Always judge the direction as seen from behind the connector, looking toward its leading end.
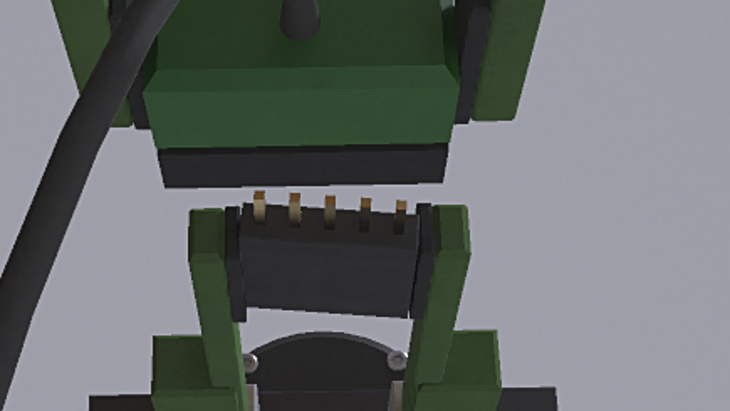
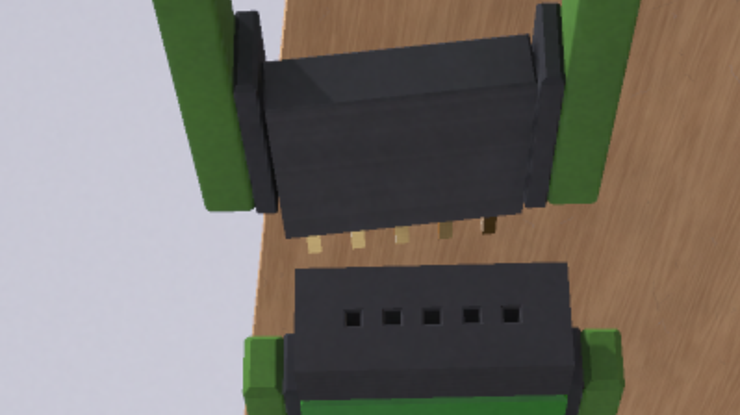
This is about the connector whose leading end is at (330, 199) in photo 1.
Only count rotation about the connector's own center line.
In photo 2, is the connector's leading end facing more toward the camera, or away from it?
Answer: away
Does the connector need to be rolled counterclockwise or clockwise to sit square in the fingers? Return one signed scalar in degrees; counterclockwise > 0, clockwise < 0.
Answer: -6
